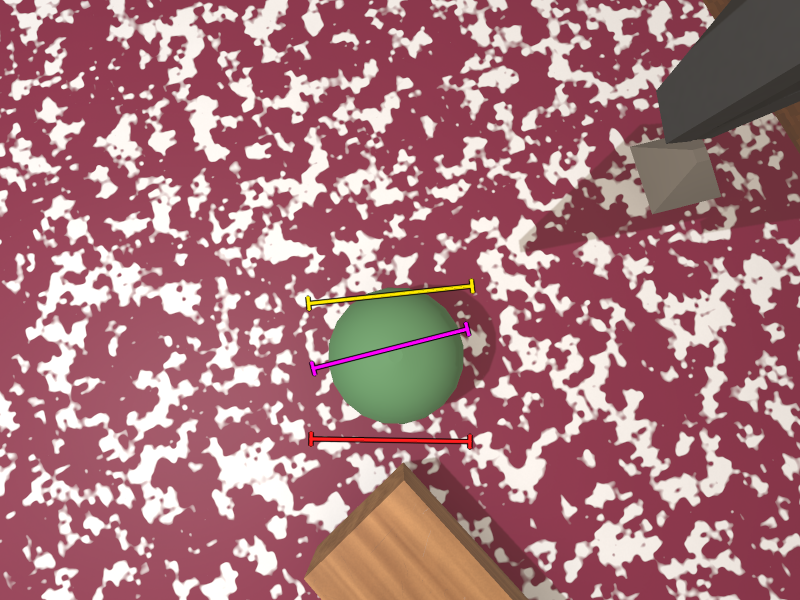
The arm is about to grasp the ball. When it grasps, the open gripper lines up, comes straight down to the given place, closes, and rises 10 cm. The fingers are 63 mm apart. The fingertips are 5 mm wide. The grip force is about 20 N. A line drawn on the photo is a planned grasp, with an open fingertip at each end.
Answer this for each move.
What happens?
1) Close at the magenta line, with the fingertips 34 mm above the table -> It's held firmly, and lifts cleanly.
